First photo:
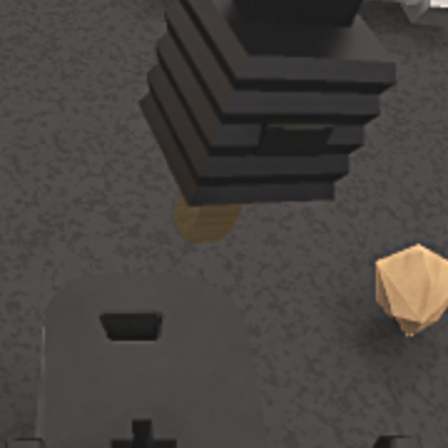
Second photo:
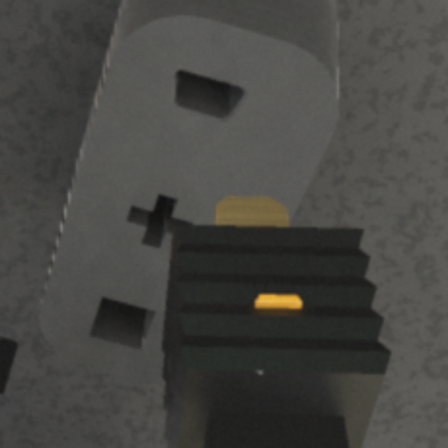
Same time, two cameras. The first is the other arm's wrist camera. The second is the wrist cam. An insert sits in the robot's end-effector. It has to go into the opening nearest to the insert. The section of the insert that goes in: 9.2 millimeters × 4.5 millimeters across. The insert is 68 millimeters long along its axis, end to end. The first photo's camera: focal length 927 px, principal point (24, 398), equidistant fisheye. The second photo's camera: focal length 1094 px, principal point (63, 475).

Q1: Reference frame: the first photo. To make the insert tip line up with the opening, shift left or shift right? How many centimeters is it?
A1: 0.7 cm left
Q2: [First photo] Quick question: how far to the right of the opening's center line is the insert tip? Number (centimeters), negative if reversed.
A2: 0.7
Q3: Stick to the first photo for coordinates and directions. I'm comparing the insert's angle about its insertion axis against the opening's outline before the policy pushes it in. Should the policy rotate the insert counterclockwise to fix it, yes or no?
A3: No.
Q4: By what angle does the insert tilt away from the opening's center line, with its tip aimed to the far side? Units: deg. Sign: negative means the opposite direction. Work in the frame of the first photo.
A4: -2
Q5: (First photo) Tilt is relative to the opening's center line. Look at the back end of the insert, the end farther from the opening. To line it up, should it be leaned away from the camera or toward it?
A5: Toward it
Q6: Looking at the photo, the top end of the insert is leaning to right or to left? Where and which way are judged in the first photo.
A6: right
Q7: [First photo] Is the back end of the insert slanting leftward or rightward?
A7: It slants rightward.
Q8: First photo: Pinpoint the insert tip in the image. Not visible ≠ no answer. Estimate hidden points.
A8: (200, 235)
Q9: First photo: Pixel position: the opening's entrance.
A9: (132, 325)
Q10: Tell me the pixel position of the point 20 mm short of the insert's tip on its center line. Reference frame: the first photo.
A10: (243, 132)
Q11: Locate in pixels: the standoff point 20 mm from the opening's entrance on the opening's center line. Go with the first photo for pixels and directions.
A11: (148, 243)
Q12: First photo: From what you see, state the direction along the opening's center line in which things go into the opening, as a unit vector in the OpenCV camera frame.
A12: [-0.03, 0.53, 0.84]
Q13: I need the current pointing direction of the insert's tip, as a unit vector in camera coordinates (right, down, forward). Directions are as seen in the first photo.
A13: [-0.14, 0.54, 0.83]
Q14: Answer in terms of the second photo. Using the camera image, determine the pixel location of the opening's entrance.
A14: (205, 97)
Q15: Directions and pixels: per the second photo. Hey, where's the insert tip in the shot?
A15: (246, 205)
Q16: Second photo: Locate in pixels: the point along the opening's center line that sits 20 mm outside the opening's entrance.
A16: (194, 178)
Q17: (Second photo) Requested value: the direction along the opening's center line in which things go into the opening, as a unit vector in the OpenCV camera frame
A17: [0.15, -0.75, 0.64]
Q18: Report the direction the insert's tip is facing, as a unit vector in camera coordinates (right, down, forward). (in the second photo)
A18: [0.04, -0.77, 0.63]
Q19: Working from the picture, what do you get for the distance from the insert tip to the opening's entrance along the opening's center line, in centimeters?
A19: 2.2
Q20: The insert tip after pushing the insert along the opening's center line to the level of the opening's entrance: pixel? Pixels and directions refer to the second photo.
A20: (253, 113)
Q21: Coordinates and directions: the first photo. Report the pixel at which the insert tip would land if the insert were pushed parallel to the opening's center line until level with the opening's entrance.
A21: (176, 327)
